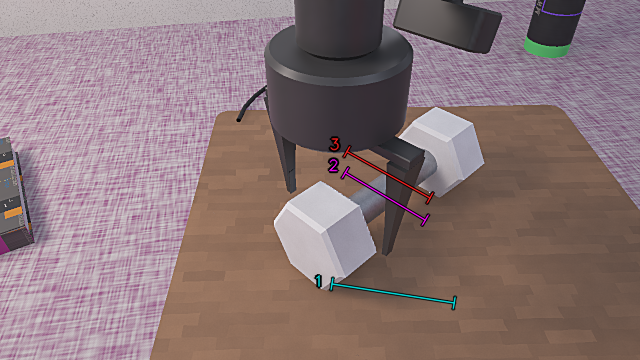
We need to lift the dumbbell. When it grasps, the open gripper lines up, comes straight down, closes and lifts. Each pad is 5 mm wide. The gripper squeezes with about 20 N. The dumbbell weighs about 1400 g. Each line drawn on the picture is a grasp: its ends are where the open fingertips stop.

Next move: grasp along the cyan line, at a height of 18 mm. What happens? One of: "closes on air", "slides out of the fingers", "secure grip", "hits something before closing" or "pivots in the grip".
hits something before closing
